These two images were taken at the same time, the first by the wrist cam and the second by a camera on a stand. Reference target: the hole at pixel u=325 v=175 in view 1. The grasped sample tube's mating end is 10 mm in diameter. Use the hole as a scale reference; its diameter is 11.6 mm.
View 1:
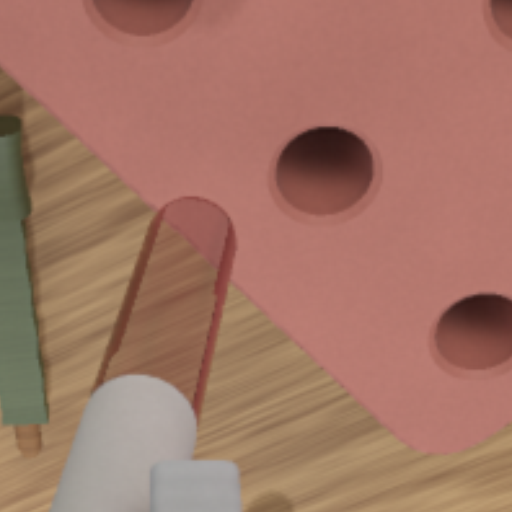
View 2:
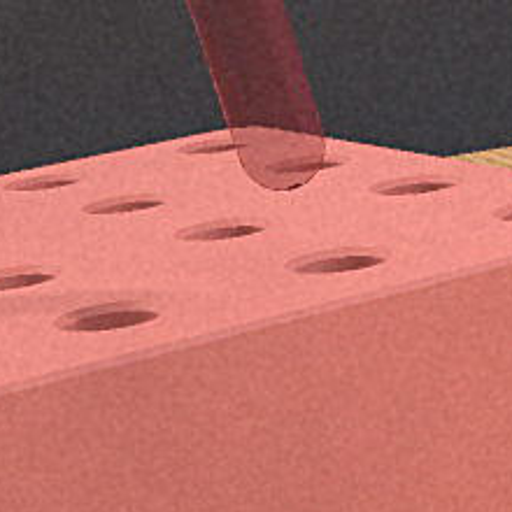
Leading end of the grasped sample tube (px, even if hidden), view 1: [195, 227]
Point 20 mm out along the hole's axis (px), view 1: [337, 265]
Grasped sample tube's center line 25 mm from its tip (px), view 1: [170, 317]
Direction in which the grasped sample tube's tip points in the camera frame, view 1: [0.13, -0.54, 0.83]
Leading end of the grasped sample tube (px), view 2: [294, 187]
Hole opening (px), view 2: [338, 259]
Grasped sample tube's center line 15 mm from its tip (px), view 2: [253, 59]
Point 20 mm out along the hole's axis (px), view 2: [319, 95]
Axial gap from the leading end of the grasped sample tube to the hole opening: 12.2 mm
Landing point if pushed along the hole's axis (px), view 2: [306, 291]
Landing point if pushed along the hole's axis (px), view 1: [194, 173]

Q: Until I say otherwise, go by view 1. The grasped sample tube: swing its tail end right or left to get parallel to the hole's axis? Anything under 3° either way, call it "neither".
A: Right

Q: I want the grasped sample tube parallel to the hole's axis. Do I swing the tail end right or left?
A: Right

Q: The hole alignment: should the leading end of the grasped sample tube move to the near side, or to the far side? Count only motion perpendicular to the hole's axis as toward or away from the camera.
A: Far side

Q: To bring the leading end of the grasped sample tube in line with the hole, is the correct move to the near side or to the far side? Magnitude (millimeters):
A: 1.9 mm to the far side

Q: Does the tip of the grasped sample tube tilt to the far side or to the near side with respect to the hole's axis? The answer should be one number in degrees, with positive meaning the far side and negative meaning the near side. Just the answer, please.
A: +10.0
